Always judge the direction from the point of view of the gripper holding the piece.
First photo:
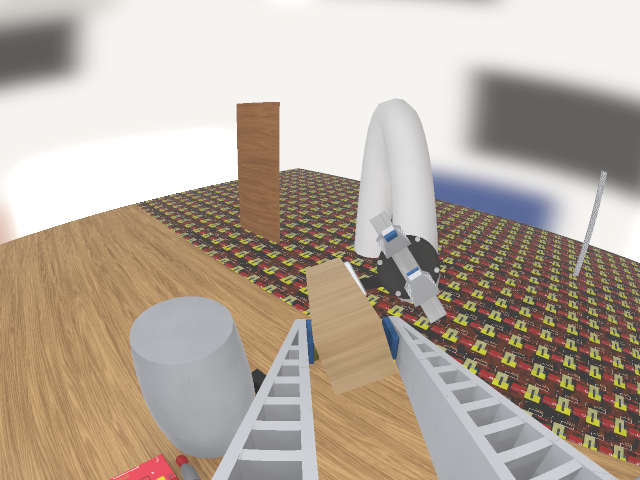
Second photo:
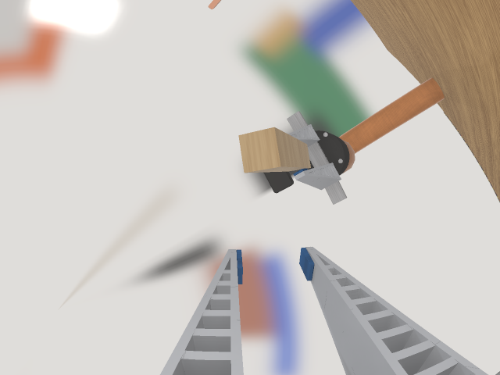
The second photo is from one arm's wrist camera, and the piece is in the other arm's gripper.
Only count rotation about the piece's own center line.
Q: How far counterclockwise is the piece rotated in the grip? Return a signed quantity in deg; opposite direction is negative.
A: 20
